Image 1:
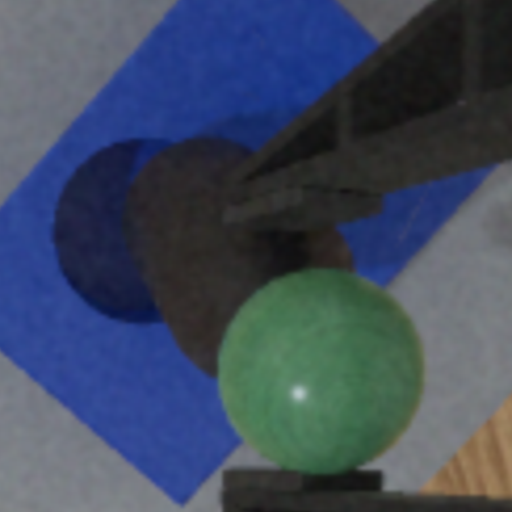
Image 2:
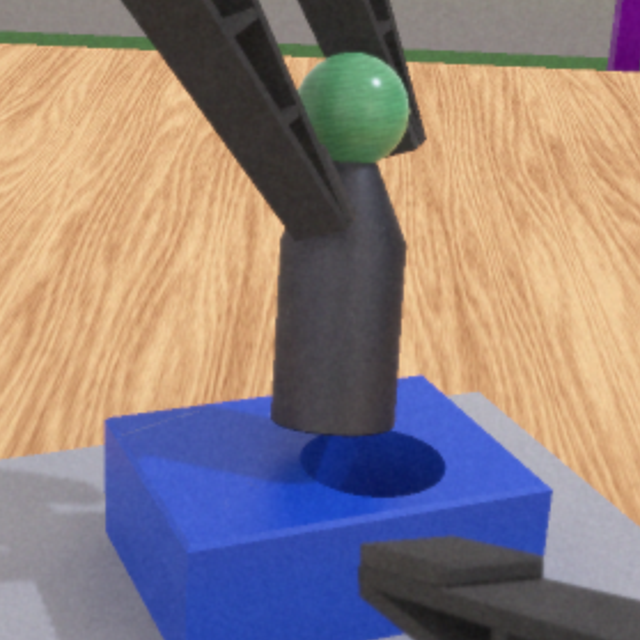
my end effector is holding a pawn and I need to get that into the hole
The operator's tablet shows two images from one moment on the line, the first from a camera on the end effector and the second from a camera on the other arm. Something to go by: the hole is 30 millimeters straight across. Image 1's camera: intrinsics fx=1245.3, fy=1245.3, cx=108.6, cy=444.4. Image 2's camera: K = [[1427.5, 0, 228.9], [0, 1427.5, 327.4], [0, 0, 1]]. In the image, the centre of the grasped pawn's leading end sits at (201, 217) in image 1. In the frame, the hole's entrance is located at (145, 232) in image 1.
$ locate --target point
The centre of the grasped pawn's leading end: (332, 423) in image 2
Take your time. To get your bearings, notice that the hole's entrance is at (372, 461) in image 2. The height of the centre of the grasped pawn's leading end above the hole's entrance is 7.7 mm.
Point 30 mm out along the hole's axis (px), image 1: (160, 242)
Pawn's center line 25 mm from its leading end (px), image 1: (239, 266)
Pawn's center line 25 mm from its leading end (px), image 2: (339, 301)
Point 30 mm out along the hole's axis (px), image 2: (382, 326)
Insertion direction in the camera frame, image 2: [-0.03, 0.92, 0.39]
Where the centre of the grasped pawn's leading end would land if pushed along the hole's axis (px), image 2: (330, 456)
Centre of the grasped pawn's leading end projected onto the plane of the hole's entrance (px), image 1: (196, 215)
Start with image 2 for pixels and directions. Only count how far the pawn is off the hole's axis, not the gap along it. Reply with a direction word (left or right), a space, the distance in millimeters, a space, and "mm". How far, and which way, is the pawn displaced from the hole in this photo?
left 8.7 mm
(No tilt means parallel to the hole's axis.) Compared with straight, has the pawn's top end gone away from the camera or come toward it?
Away
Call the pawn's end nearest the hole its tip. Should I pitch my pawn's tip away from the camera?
Yes.
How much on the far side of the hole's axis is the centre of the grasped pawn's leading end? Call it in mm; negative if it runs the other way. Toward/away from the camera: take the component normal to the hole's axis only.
+0.6
